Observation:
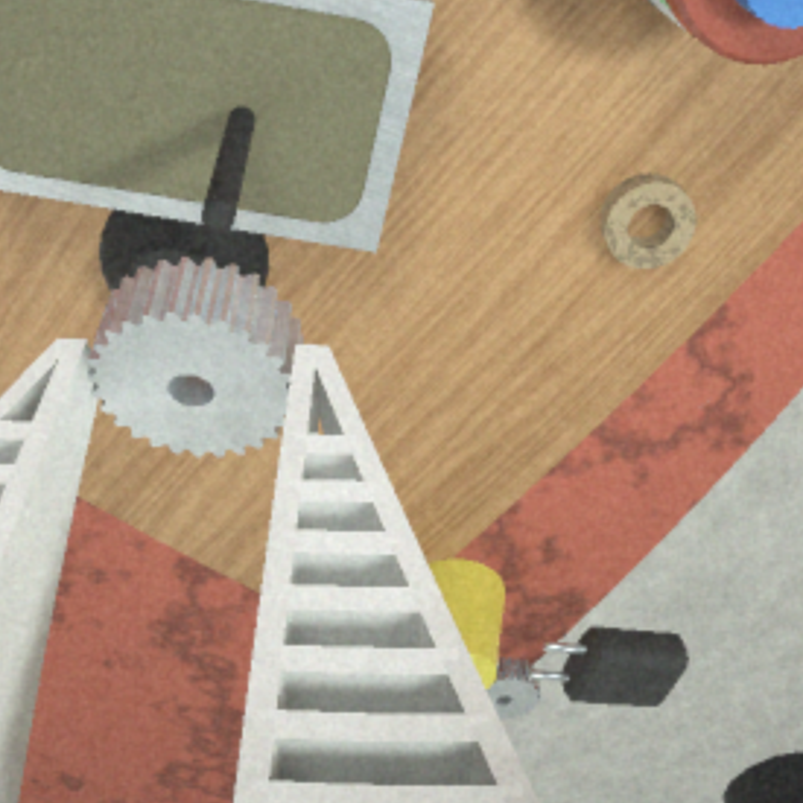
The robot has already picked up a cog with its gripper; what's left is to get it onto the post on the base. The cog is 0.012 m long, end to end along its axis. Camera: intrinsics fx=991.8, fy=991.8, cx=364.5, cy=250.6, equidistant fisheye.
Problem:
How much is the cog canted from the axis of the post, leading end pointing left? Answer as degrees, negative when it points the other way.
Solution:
0
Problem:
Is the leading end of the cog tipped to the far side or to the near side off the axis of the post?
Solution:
Near side
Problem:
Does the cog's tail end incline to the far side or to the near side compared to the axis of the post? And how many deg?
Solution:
Far side, 13°
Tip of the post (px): (217, 220)
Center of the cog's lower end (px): (203, 334)
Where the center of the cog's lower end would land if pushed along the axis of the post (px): (227, 220)
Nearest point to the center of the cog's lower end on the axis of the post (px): (191, 334)
